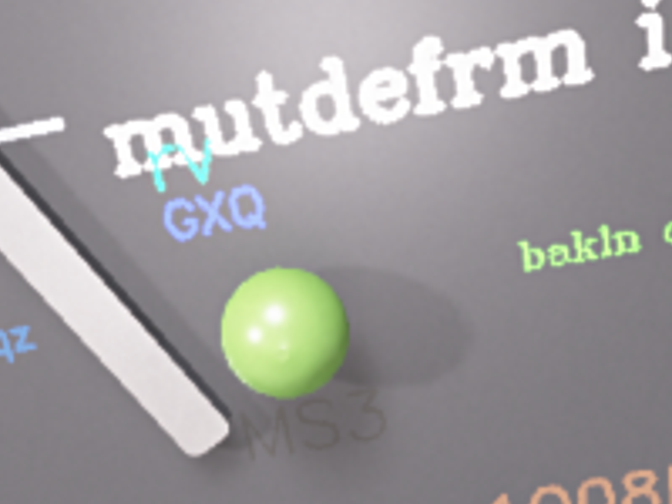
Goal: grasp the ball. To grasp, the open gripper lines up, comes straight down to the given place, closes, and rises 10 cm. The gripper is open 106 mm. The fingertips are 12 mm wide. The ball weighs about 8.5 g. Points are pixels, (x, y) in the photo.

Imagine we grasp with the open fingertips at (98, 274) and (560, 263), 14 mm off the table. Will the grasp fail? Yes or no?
Yes
